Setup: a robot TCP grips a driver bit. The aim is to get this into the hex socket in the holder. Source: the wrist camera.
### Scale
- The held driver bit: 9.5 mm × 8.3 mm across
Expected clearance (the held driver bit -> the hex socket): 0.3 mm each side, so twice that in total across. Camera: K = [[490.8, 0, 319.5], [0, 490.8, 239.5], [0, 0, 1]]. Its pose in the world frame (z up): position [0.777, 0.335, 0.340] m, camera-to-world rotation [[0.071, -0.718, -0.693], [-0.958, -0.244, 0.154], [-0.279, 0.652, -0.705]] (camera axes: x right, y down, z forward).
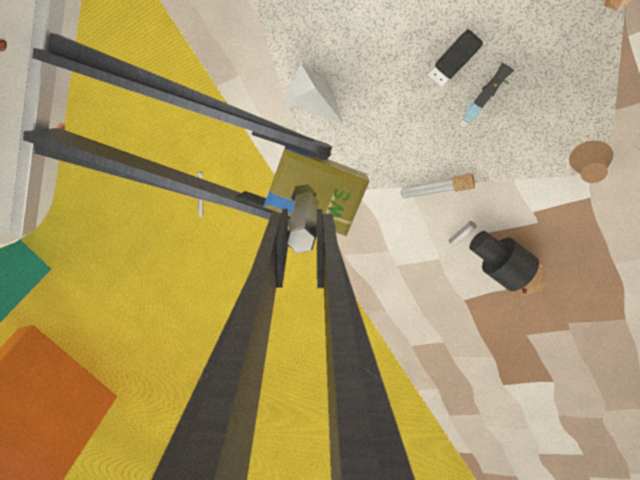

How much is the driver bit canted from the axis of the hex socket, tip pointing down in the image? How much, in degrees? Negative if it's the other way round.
-6

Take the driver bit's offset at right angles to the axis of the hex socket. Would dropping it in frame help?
Yes

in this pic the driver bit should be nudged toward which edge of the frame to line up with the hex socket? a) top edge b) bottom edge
b
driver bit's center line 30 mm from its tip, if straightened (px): (304, 230)
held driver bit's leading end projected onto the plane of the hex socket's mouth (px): (306, 192)
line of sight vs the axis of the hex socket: 15°

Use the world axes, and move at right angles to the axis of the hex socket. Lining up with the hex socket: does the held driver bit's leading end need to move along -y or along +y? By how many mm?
+y, 0.9 mm
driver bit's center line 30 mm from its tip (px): (301, 239)

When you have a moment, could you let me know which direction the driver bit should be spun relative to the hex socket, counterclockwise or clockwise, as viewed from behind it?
Clockwise
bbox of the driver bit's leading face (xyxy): [295, 193, 316, 213]

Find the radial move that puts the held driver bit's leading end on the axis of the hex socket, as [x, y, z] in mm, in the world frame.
[-1.2, 0.9, 0.8]
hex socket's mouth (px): (303, 196)

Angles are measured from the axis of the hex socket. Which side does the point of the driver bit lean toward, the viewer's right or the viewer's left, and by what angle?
The viewer's right, 2°

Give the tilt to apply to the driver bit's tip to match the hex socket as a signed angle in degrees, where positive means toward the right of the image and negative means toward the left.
-2°
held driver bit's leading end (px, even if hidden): (306, 203)

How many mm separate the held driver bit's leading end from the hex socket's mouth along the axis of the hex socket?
Hard to tell when looking along the axis: probably 11 to 31 mm. A look from the side would help.
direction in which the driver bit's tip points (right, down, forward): [0.02, -0.43, 0.90]

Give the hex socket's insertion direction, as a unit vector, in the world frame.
[-0.41, 0.24, -0.88]
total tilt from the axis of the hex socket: 6°
